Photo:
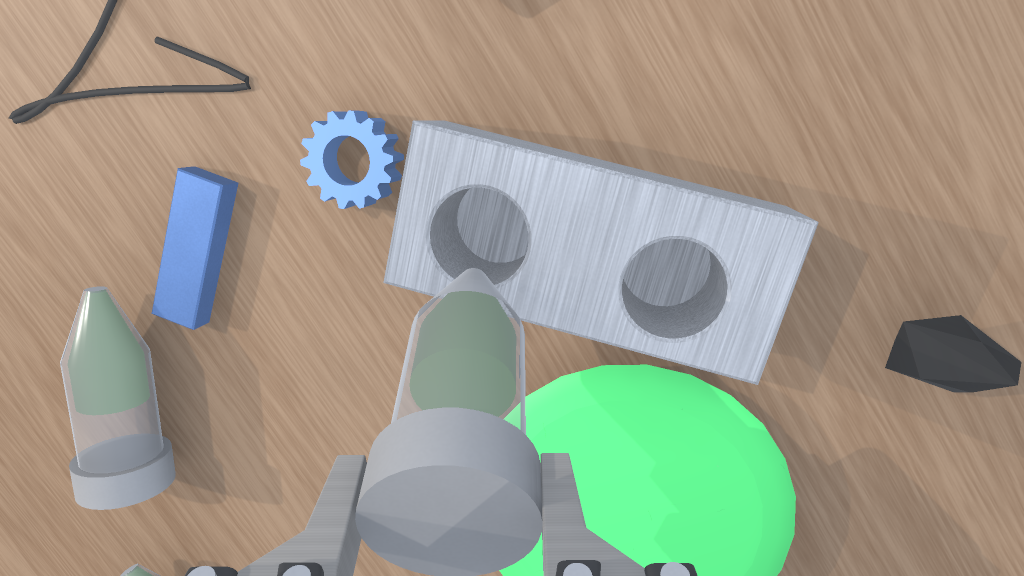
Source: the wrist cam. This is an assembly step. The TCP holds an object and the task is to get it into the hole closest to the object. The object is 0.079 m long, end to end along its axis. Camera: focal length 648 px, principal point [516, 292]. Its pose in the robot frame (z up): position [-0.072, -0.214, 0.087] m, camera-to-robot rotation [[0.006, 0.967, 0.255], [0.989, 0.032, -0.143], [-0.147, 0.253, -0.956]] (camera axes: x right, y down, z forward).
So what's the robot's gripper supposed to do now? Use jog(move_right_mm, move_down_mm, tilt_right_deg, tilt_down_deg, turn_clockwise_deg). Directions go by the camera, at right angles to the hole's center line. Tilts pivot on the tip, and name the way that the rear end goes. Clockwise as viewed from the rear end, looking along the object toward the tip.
jog(-0.4, -9.8, -8, -21, 0)

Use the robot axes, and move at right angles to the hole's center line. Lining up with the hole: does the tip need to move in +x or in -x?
-x

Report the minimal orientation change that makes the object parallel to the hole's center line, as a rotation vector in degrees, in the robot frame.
[8, -21, 0]

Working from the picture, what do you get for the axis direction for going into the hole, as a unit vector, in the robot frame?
[0.00, 0.00, -1.00]

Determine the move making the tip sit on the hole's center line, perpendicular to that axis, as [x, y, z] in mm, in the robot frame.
[-9.8, -0.4, 0.0]
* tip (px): [473, 278]
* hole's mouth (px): [477, 238]
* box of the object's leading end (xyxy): [461, 268, 486, 288]
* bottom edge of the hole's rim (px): [478, 287]
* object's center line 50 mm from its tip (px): [460, 410]
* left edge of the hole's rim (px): [429, 237]
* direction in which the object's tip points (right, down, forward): [0.00, -0.59, 0.81]
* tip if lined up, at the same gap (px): [471, 243]
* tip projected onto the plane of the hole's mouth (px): [479, 271]
